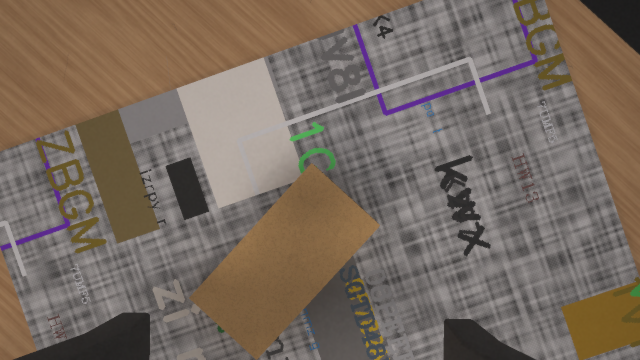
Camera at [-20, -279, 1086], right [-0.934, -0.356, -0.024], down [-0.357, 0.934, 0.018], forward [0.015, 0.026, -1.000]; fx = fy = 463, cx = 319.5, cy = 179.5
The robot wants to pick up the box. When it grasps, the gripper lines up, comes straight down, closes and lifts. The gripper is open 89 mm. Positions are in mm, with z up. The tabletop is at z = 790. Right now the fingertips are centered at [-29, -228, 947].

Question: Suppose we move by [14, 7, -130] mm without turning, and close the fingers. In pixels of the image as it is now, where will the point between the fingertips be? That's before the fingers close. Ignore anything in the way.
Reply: [285, 262]

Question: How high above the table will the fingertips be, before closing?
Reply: 27 mm

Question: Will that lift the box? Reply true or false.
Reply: false
